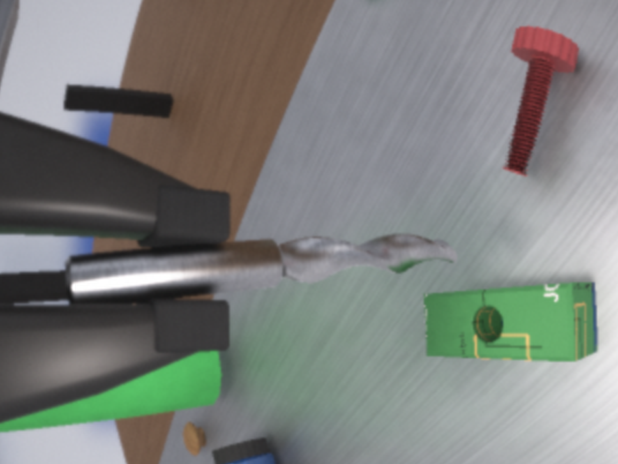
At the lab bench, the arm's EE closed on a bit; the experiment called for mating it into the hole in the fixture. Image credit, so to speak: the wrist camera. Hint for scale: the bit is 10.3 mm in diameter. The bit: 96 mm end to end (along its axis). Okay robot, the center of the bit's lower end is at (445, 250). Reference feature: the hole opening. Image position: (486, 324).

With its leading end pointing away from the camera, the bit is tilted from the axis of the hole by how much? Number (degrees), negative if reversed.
-5.2

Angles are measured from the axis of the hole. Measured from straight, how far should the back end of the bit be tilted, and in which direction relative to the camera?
5.2°, toward the camera

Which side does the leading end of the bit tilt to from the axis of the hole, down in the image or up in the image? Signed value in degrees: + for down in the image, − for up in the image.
-3.6

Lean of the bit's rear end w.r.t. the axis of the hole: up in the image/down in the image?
down

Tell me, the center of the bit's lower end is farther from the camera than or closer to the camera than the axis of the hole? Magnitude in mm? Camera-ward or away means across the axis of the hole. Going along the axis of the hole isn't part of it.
closer, 6.7 mm

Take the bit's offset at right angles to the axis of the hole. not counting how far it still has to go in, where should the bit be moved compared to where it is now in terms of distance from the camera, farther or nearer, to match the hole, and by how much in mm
farther, 6.7 mm

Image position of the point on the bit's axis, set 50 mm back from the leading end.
(287, 261)

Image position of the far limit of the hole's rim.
(471, 324)

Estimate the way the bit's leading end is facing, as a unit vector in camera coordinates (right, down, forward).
[0.87, -0.12, 0.49]

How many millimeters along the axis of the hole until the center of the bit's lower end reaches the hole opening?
30.1 mm

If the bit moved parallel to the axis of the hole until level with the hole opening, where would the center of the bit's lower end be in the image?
(499, 254)

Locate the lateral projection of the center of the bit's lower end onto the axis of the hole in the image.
(432, 332)
